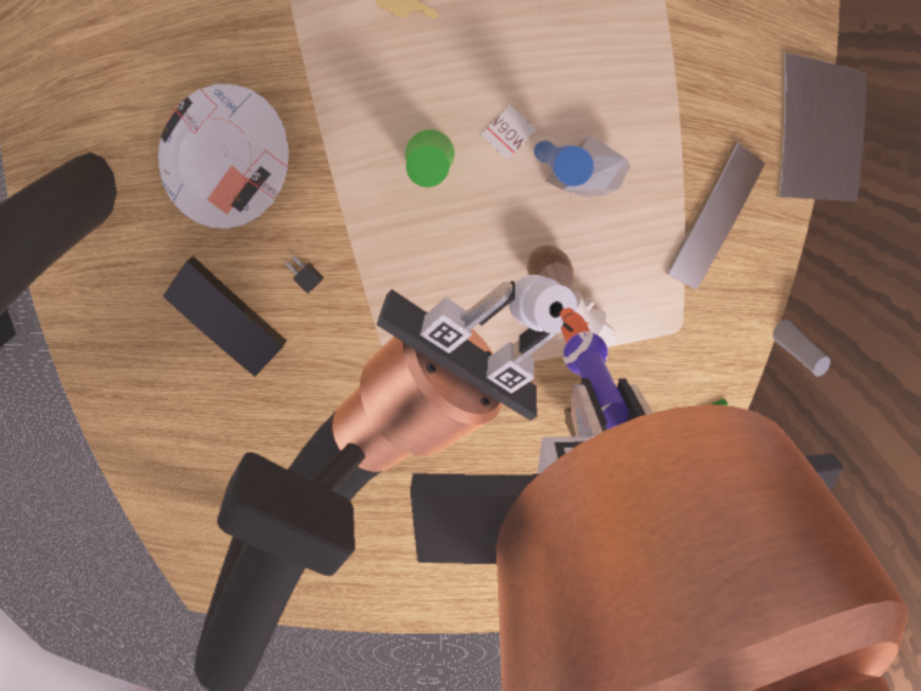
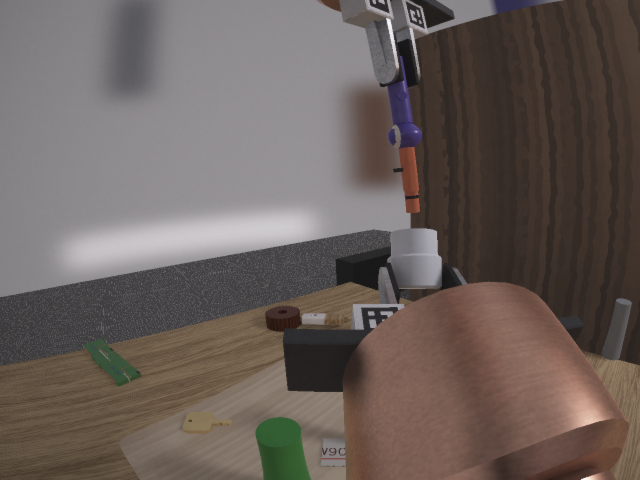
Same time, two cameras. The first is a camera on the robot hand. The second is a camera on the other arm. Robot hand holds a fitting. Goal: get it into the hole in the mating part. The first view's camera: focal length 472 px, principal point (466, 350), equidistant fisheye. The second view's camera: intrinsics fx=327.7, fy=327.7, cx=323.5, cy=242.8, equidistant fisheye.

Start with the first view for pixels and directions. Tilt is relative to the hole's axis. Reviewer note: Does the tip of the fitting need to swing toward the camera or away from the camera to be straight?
The tip needs to swing 14° toward the camera.
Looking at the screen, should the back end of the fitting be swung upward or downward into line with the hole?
upward
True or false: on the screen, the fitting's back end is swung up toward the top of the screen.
False
